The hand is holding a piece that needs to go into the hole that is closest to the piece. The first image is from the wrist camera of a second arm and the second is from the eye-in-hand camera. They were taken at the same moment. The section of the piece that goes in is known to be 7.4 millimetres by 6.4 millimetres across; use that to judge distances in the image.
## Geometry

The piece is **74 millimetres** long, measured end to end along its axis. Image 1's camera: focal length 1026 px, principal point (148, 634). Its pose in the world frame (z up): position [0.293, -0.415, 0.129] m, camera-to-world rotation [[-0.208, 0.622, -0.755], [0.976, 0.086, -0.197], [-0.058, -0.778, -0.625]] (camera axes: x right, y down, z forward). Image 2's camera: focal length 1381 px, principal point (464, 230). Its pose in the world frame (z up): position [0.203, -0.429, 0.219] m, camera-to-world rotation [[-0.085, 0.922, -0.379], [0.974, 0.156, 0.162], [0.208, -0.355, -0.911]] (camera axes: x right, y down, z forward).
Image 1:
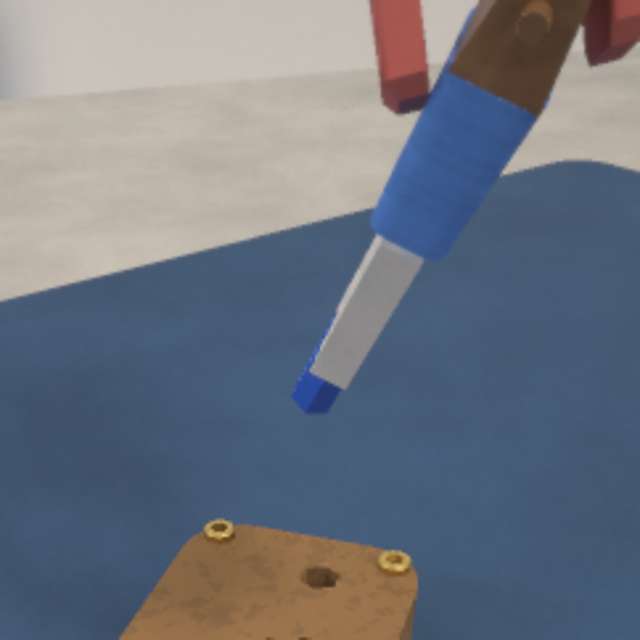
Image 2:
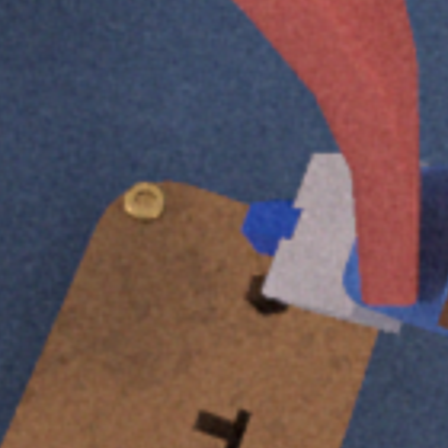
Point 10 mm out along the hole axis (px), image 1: (322, 531)
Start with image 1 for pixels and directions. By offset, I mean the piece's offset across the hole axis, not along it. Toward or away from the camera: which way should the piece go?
Away from the camera
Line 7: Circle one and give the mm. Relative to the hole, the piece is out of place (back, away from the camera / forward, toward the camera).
Forward, toward the camera, 4 mm
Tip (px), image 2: (266, 225)
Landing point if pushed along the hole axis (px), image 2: (247, 314)
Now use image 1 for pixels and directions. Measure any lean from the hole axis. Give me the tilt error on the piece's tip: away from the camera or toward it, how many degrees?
Away from the camera, 22°
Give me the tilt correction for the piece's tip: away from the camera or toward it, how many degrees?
Toward the camera, 22°
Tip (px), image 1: (311, 398)
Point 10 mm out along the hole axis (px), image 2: (274, 271)
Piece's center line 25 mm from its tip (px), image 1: (376, 285)
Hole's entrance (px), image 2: (269, 292)
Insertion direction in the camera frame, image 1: [0.06, 0.78, 0.63]
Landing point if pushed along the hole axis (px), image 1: (303, 587)
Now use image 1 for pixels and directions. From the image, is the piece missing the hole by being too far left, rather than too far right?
Yes
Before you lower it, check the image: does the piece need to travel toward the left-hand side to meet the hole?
No
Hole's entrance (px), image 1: (320, 576)
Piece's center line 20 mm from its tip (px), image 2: (332, 234)
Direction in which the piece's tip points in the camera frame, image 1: [-0.23, 0.44, 0.87]
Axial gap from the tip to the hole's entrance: 0.038 m
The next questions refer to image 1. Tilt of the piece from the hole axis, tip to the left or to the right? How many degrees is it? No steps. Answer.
20° left
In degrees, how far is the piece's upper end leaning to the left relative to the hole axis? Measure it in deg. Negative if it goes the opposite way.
-20
